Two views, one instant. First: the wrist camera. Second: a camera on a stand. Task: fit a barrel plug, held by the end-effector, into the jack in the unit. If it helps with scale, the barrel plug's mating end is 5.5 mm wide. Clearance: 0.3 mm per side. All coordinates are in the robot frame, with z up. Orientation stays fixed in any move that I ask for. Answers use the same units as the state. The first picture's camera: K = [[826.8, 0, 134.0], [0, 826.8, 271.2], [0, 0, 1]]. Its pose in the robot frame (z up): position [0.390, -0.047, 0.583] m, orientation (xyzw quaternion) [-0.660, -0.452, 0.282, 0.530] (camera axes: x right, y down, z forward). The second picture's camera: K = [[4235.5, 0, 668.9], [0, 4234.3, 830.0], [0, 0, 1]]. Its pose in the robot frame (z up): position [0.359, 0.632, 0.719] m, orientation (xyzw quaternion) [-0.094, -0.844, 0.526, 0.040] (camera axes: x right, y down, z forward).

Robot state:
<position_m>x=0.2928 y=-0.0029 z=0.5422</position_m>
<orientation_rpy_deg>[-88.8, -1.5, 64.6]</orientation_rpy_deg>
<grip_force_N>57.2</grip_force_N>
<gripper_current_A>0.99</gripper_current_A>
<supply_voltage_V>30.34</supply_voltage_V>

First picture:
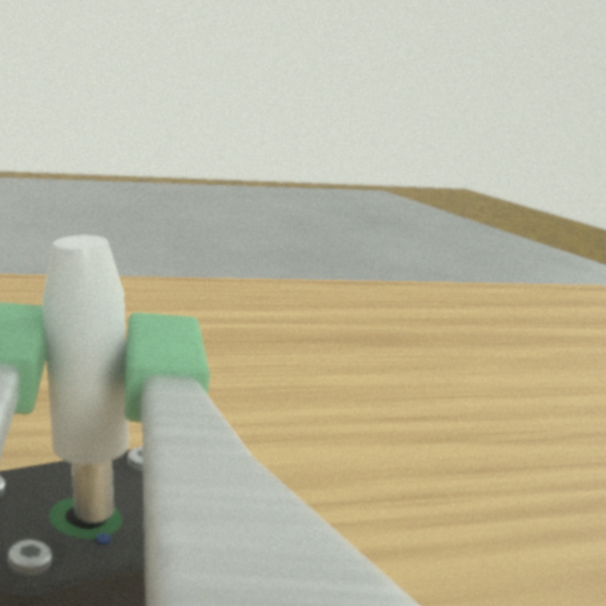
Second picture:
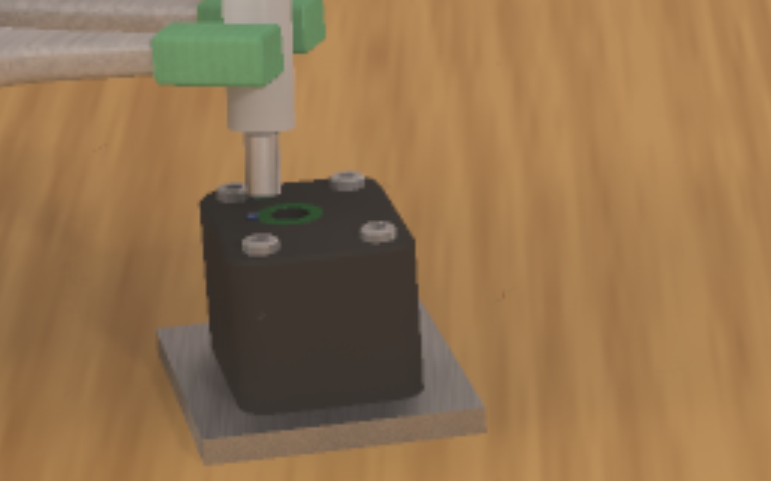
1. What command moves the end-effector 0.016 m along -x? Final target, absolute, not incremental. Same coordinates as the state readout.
x=0.2768 y=-0.0029 z=0.5422
